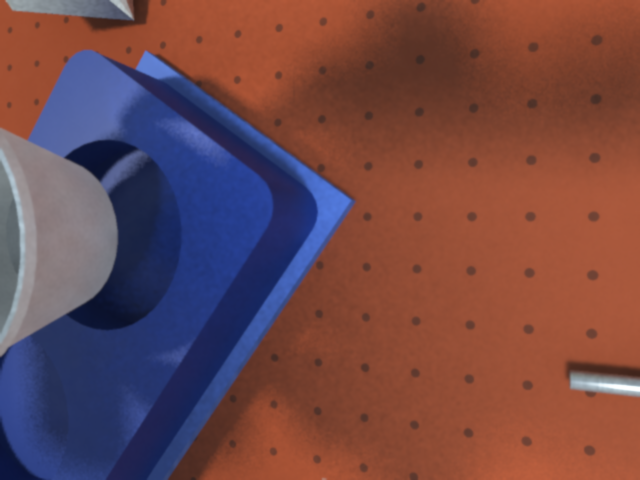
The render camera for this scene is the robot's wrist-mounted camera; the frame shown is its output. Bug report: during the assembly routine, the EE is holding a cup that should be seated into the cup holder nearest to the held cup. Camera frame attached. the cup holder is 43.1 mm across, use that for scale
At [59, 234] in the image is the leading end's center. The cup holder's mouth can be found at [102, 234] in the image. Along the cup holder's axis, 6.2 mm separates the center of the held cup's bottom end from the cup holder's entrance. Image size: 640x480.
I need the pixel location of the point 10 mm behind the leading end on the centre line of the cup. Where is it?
[18, 236]
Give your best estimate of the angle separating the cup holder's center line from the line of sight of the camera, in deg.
44°
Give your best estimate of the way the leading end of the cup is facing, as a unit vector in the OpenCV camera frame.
[0.36, -0.04, 0.93]
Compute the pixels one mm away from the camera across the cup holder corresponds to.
3.4
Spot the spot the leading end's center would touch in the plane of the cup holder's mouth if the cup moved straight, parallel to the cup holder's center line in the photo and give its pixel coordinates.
[82, 234]
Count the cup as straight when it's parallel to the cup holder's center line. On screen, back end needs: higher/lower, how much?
Higher, 2°
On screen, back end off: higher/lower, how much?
Lower, 2°
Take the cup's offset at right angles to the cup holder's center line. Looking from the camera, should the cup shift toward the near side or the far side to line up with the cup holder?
Near side
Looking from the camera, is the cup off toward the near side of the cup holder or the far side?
Far side
